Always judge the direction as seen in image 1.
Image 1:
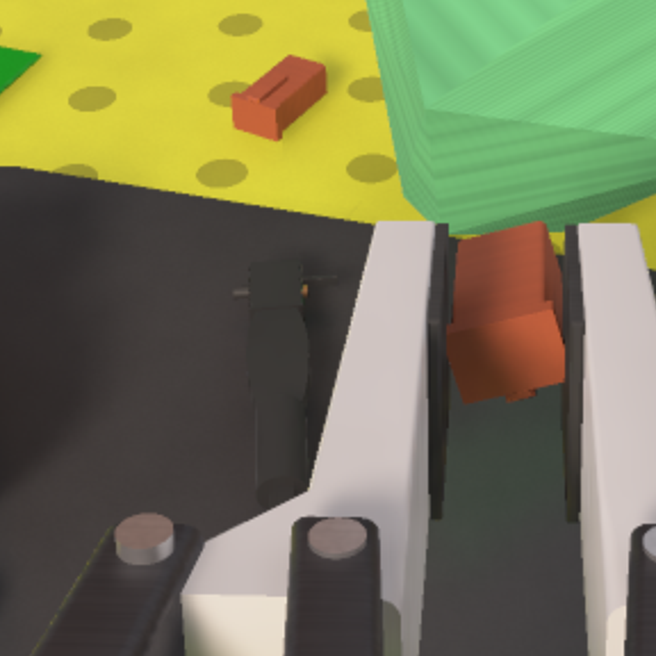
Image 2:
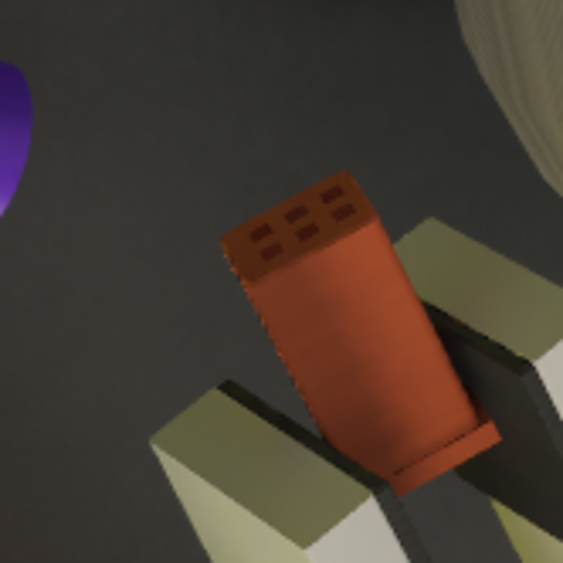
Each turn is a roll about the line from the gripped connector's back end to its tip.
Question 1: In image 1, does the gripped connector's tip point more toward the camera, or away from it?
away
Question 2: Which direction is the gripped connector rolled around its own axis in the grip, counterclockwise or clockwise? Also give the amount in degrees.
counterclockwise, 16 deg
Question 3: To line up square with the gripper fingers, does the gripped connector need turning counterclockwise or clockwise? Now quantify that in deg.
clockwise, 16 deg
